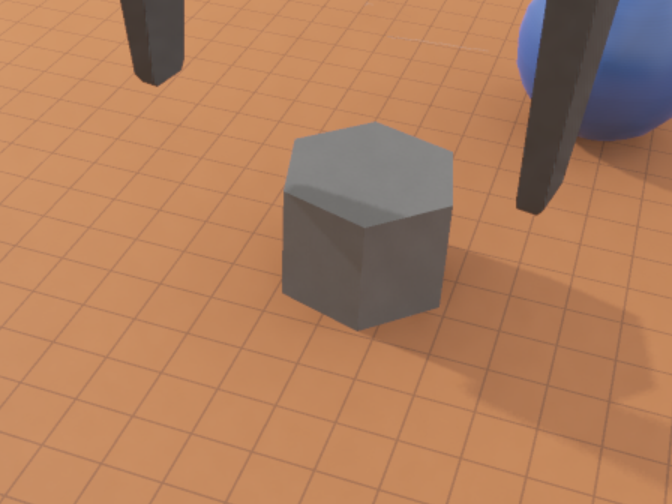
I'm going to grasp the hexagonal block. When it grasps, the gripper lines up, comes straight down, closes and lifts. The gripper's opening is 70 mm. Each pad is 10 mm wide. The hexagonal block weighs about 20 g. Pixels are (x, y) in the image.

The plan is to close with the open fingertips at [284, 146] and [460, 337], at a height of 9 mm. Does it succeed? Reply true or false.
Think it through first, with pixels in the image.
Way in: clear.
The fingers overlap it by 16 mm from their tips.
Width at the pads: 32 mm
Once gripped, the pads press on it head-on.
Weight: about 20 g
Center of mass: [366, 222], 0 mm horizontally from the middle of where it's gripped
The pads can hold that.
Answer: true
